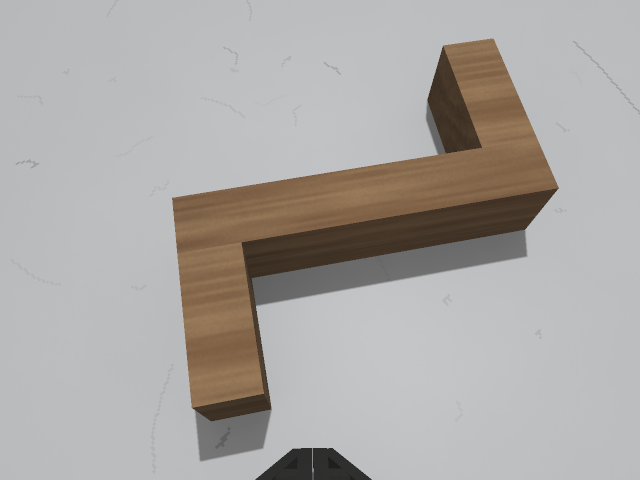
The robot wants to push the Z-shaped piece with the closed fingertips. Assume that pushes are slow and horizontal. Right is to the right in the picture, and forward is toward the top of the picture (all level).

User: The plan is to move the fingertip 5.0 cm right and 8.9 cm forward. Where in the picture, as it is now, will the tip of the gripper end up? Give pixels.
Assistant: [472, 156]

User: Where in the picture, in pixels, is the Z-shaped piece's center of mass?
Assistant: [363, 215]

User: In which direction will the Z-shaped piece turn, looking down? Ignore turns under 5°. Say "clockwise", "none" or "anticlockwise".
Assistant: anticlockwise

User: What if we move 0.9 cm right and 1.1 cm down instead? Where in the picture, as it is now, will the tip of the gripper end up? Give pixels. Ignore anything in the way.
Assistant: [345, 464]

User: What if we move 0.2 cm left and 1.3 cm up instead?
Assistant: [303, 460]
